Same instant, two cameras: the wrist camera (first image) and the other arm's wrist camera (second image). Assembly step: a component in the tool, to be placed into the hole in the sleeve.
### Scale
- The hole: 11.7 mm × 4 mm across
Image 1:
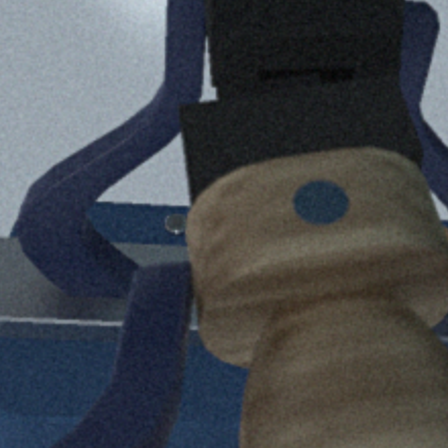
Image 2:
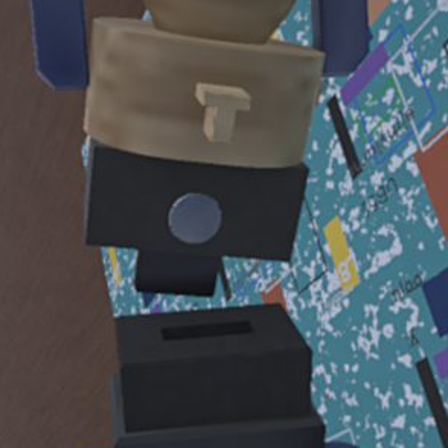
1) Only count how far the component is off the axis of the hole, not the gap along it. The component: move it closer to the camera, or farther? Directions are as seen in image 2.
Closer
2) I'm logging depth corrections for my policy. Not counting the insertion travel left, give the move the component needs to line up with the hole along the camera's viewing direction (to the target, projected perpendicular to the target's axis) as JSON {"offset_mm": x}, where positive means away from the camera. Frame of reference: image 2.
{"offset_mm": -2.8}
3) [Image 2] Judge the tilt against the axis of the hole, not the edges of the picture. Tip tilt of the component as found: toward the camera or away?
As found, the tip is tilted 2.9° away from the camera.
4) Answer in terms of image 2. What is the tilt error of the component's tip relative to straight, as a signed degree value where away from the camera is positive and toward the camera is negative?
+2.9°
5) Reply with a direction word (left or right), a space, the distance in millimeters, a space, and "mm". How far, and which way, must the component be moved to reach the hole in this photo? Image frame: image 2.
right 4.2 mm
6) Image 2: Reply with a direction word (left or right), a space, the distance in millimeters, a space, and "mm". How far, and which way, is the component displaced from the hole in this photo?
left 4.2 mm
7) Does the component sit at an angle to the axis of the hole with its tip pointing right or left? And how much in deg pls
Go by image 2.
10.0° left
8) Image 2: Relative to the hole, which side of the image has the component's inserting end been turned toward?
Left
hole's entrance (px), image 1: [307, 81]
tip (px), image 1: [276, 85]
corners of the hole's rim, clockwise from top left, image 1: [259, 70], [354, 67], [353, 92], [260, 94]
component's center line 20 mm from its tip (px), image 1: [309, 217]
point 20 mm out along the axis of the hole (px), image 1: [312, 200]
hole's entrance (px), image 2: [207, 330]
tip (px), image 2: [173, 291]
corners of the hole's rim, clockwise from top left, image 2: [160, 328], [249, 320], [255, 332], [163, 341]
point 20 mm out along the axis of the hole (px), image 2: [203, 175]
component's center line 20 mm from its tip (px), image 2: [195, 137]
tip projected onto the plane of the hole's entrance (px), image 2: [174, 323]
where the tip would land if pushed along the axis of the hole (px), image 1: [276, 62]
